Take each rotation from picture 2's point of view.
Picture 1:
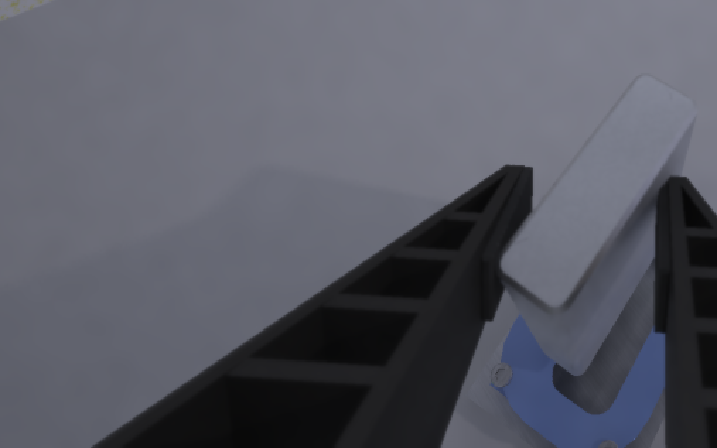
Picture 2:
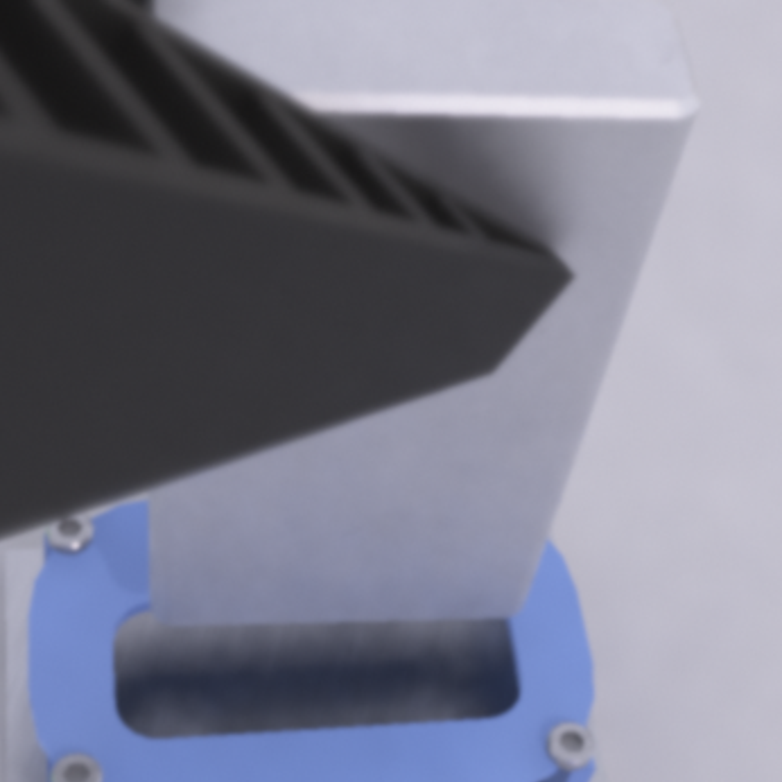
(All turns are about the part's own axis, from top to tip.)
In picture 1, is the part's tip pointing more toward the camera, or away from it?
Away
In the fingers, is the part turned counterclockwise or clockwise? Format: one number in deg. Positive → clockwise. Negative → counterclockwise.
29
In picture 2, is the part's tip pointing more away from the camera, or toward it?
Away
